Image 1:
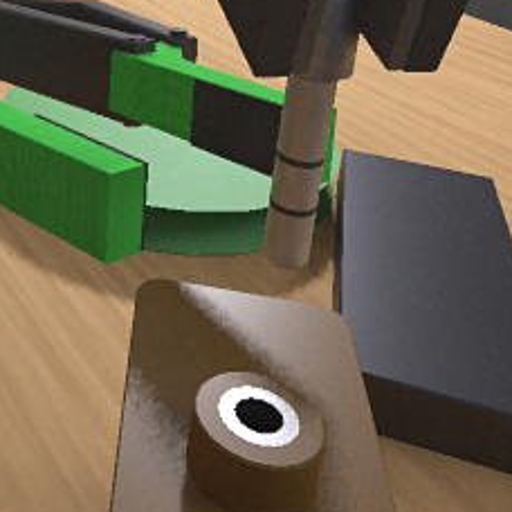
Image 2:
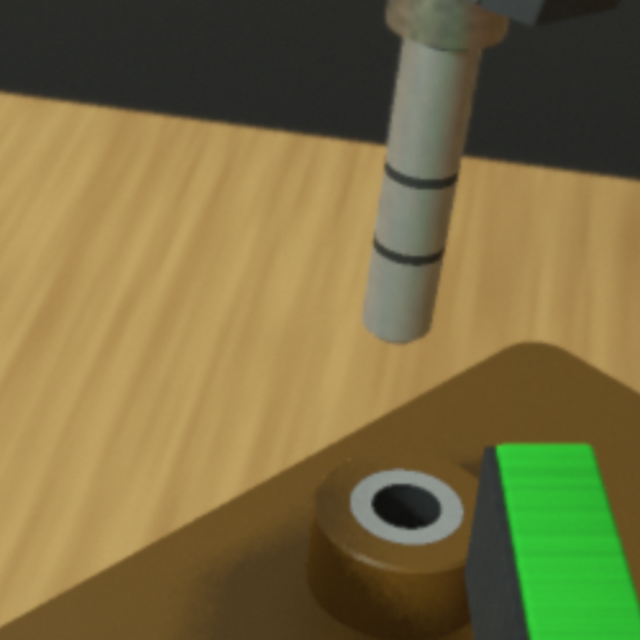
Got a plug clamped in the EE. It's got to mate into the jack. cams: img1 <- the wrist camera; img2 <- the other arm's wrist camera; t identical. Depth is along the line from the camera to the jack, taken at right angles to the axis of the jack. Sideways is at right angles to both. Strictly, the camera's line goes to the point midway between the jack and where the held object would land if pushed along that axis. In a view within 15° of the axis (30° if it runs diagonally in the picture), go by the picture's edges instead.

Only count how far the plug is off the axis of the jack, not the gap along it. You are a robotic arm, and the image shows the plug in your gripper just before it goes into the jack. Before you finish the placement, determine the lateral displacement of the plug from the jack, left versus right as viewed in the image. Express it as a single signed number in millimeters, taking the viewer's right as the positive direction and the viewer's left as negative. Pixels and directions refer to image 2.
-3 mm
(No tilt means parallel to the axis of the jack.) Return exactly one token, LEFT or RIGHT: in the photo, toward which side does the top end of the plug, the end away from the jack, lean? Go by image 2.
RIGHT
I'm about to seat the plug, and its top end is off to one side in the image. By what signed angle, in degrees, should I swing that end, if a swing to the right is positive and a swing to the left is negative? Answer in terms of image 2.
-1.6°
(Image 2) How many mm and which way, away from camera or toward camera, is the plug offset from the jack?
3 mm toward the camera.
